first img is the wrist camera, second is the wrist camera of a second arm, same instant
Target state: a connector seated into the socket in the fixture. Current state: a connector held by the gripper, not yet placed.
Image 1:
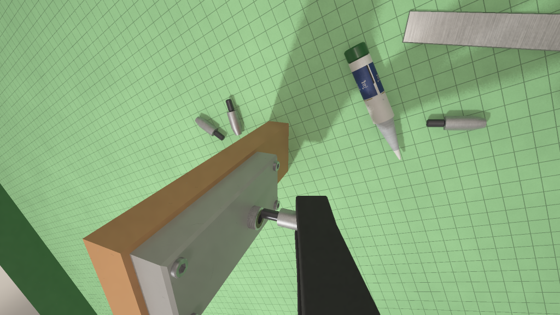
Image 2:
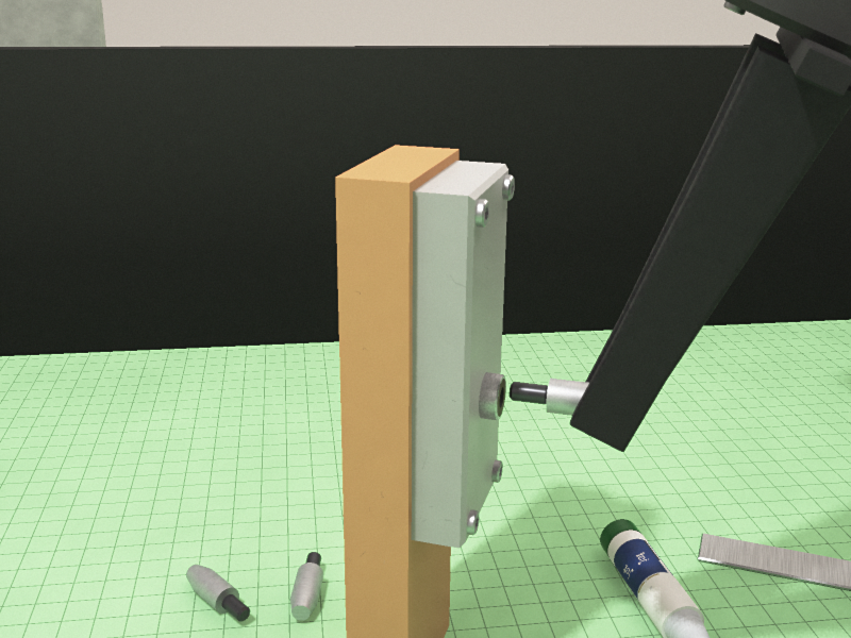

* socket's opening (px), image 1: (260, 218)
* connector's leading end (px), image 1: (262, 212)
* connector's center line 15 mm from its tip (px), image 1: (287, 218)
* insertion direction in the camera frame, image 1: [-0.93, -0.15, 0.34]
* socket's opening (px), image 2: (501, 397)
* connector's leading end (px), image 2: (510, 390)
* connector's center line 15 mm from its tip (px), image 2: (563, 396)
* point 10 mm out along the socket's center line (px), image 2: (536, 402)
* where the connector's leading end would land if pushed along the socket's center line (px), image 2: (505, 389)
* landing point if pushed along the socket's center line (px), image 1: (259, 212)
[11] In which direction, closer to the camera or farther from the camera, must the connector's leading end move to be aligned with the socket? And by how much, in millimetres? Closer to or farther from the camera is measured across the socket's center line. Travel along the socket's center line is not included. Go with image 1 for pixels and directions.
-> farther, 3.3 mm
